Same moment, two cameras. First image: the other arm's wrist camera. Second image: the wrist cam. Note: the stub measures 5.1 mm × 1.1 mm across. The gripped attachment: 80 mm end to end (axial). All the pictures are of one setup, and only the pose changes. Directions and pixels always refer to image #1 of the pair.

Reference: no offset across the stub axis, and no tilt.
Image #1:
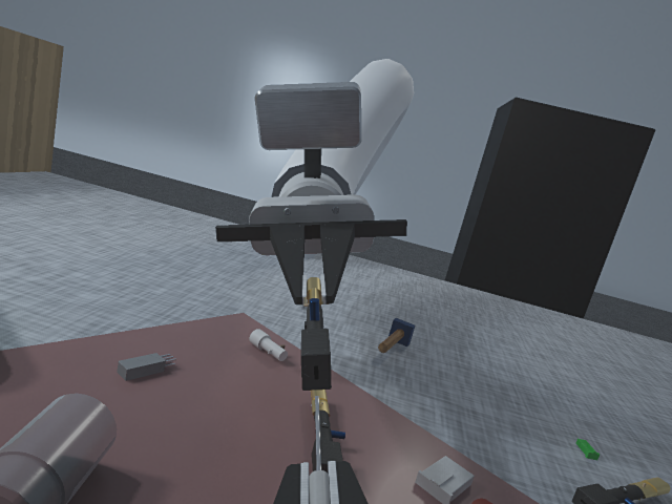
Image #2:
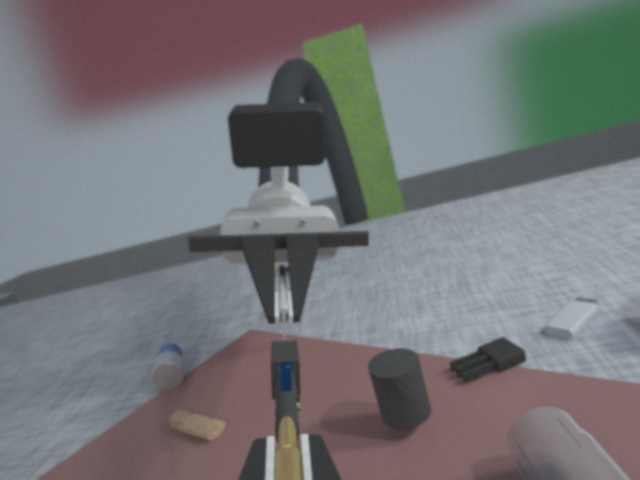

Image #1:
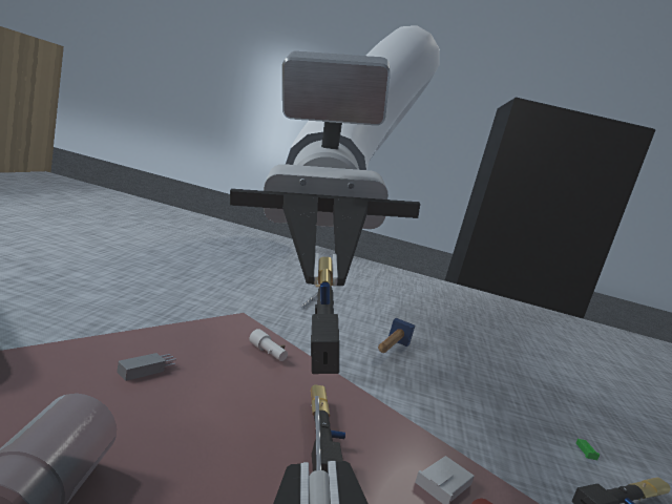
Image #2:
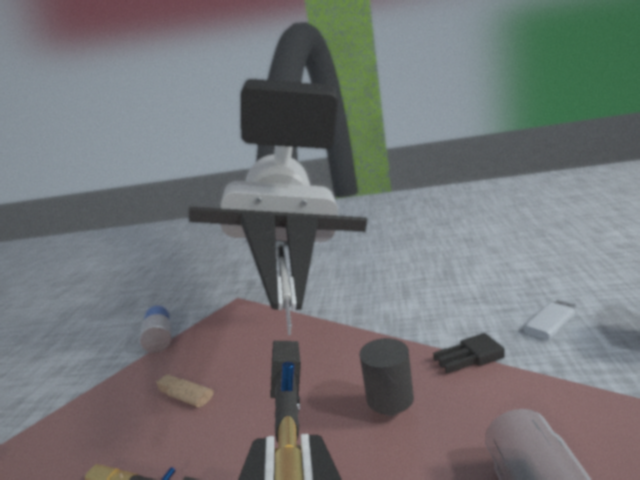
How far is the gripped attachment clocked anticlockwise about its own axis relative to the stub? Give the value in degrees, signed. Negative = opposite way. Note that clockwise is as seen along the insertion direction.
0
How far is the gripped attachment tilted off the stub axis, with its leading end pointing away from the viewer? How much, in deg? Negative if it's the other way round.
+5
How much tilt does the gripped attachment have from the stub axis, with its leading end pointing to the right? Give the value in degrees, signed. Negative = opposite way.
-2
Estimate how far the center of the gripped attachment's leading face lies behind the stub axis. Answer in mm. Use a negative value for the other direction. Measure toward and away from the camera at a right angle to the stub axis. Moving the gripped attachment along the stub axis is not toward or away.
-0.8
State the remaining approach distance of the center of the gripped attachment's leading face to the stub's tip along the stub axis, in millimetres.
25.1 mm

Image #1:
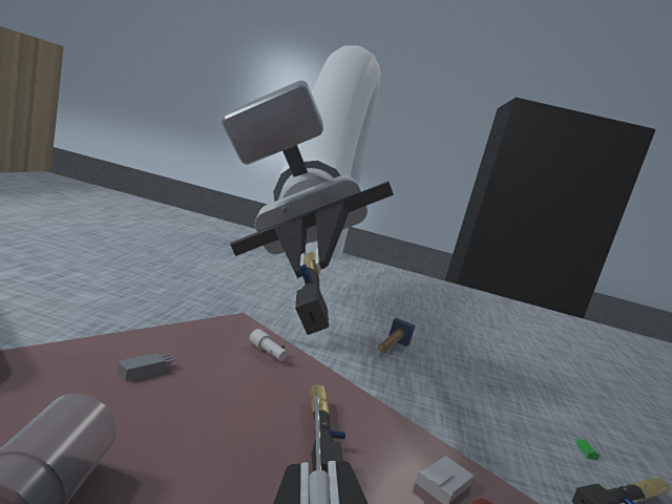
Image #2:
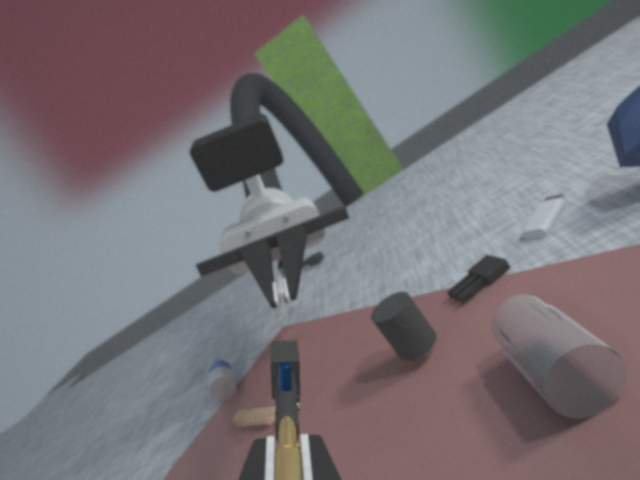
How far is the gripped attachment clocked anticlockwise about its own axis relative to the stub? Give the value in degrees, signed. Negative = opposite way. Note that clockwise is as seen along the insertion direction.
-20
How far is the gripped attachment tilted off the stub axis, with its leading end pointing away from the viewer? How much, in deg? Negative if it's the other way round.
-1
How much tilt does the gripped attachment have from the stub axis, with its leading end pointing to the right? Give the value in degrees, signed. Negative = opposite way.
0
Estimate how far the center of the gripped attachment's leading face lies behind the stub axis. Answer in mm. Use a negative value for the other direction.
-1.7
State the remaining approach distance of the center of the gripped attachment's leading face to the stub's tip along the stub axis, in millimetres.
57.5 mm

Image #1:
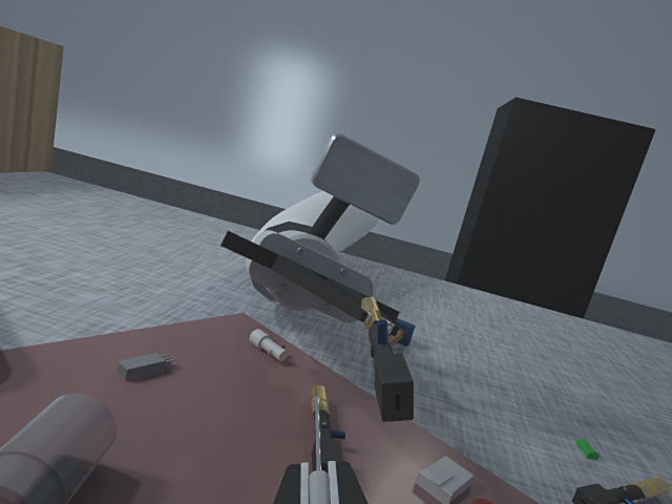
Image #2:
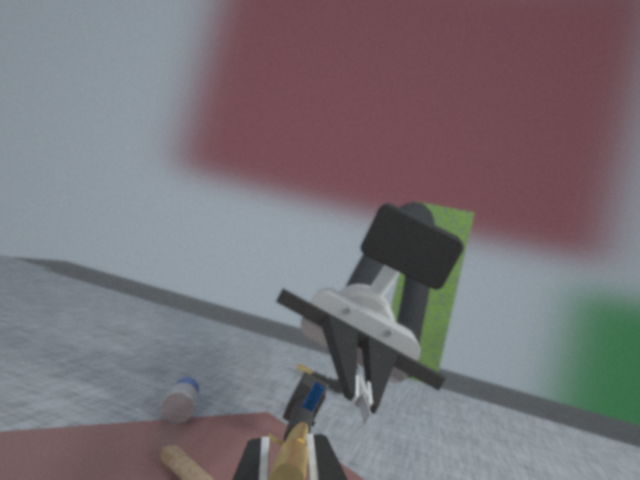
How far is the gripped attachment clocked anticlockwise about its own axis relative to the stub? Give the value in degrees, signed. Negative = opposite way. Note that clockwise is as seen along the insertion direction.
-1
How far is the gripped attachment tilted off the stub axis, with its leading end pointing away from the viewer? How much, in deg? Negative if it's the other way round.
-2
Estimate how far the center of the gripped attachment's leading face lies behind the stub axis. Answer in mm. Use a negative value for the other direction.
+5.8
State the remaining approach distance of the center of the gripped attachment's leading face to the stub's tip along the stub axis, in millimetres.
1.5 mm

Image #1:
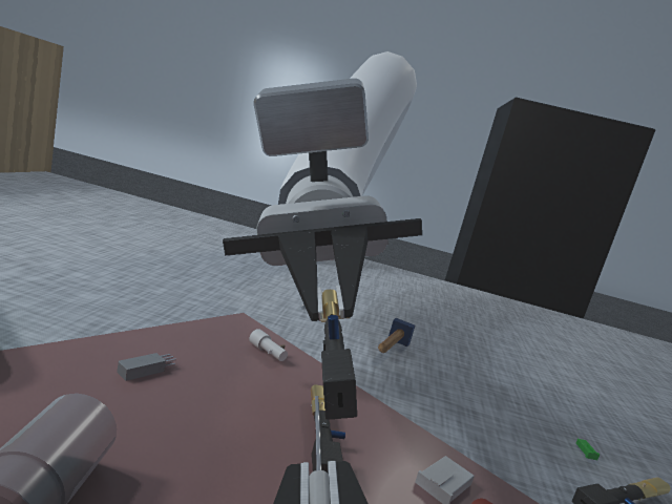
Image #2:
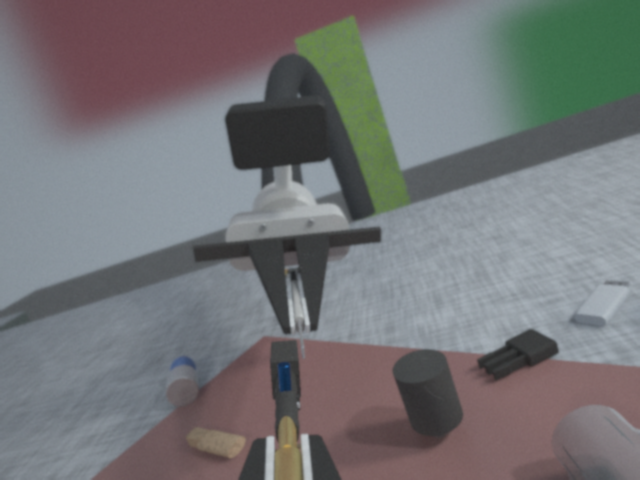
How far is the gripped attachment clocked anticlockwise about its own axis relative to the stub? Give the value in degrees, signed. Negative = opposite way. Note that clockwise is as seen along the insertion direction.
-2
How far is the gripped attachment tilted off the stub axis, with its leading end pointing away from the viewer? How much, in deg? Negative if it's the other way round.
0
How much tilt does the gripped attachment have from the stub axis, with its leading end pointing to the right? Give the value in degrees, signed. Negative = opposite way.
0
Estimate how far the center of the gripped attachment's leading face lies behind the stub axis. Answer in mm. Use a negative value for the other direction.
+0.5
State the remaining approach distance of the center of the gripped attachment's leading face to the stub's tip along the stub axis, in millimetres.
1.0 mm

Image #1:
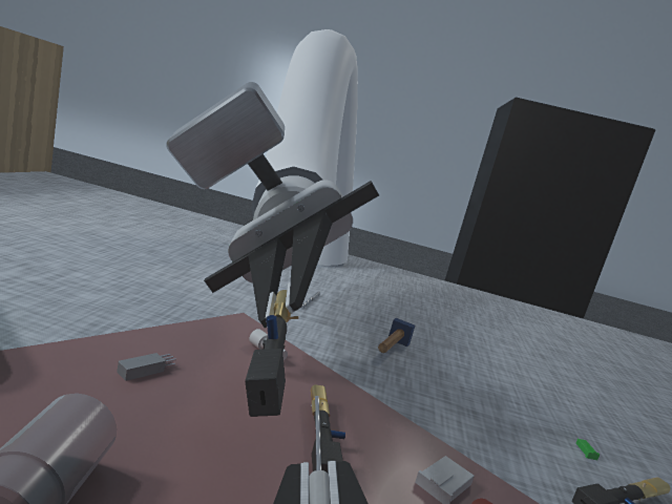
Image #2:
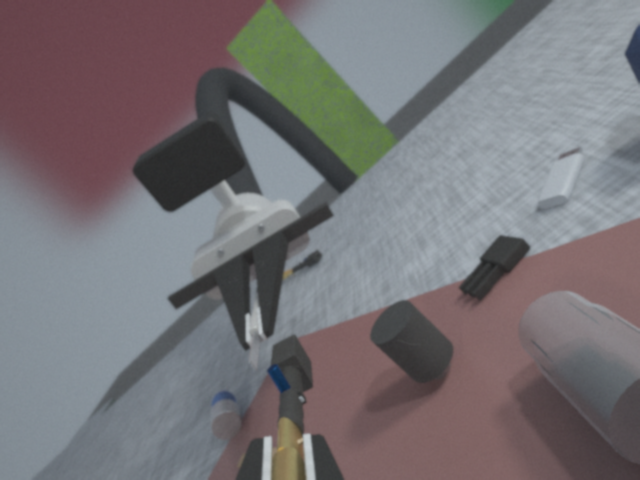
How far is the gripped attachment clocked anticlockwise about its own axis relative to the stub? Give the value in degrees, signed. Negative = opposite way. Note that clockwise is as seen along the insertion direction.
-2
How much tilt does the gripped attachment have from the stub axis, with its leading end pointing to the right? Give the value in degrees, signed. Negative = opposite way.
-2
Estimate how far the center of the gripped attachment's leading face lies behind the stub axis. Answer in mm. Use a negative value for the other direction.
+3.6
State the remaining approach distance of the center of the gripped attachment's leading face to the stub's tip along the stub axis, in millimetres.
6.3 mm
